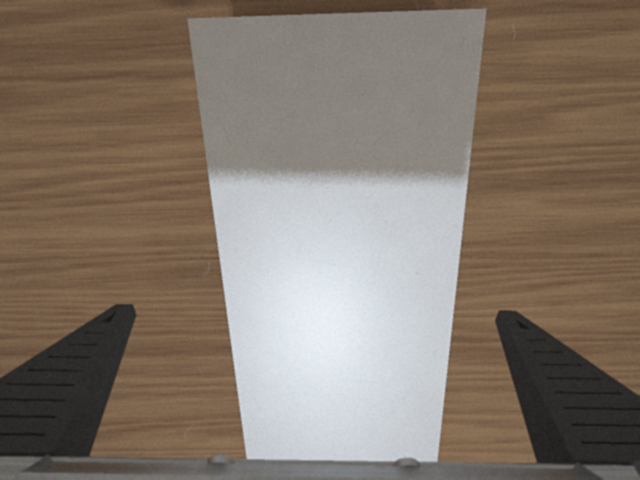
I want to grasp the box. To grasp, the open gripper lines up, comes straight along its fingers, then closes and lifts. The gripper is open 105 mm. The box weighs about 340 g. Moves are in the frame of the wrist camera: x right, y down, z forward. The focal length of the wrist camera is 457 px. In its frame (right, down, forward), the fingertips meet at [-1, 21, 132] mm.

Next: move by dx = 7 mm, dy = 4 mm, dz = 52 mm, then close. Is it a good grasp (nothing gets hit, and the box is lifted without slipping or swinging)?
Yes
